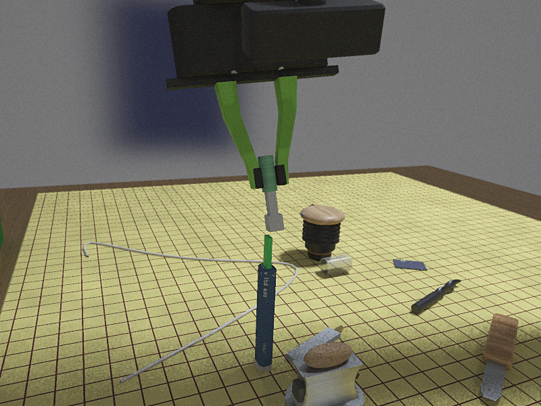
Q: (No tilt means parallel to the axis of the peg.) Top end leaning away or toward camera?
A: away
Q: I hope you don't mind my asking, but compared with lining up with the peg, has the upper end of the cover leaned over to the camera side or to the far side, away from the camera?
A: Far side
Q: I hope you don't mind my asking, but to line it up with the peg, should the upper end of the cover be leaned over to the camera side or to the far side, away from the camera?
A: Camera side
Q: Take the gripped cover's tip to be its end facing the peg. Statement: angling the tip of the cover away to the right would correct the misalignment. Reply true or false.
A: false
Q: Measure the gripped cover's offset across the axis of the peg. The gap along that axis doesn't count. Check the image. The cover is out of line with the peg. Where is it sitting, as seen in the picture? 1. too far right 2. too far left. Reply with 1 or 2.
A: 1
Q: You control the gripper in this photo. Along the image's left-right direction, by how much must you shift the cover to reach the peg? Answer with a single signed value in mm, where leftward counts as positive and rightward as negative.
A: +4.8 mm
